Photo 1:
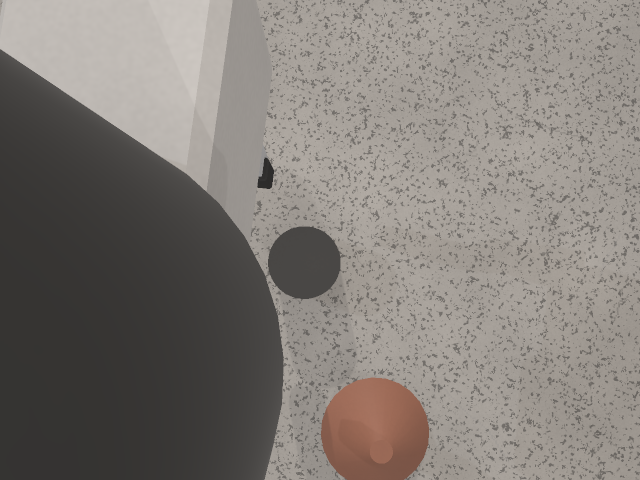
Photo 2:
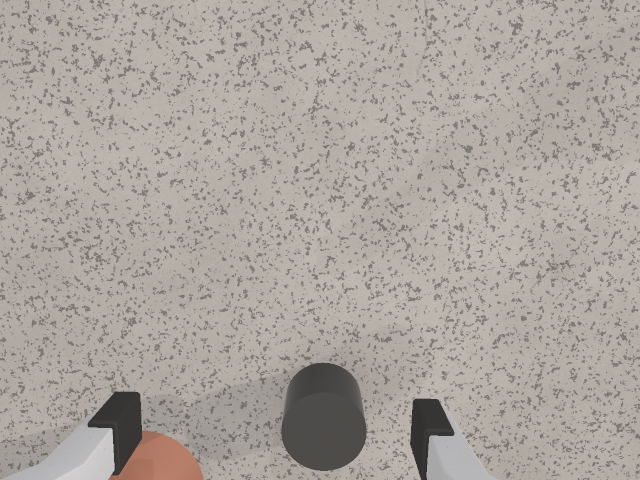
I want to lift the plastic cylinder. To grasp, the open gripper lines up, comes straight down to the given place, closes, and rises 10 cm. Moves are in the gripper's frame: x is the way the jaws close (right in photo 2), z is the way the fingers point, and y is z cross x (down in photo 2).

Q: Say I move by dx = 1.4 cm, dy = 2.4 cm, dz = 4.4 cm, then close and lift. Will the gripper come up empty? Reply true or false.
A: false

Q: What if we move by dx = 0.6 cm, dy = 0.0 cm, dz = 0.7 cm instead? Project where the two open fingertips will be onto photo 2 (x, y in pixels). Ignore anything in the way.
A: [173, 402] and [428, 408]

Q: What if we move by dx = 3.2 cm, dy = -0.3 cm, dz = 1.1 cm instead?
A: [269, 387] and [518, 393]

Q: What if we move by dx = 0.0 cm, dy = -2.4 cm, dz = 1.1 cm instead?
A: [152, 314] and [408, 320]

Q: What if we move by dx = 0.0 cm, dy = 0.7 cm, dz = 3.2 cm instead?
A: [178, 384] and [392, 389]
